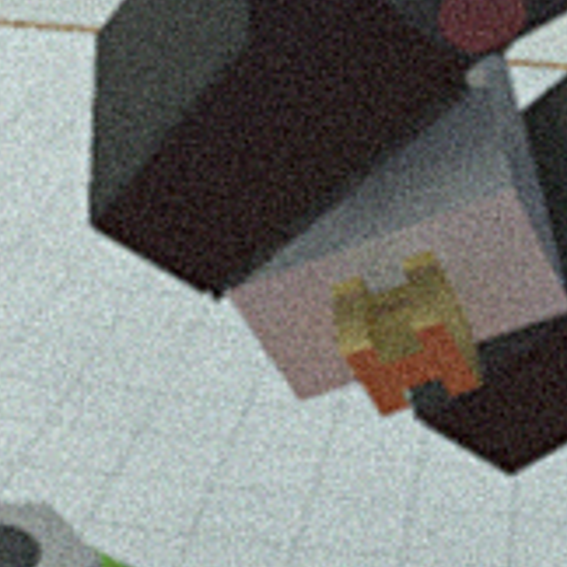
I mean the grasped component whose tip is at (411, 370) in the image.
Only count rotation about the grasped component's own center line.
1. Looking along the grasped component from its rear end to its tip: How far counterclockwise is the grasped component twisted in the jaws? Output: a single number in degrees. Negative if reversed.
23.2

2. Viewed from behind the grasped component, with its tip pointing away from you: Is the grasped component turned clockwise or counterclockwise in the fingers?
counterclockwise
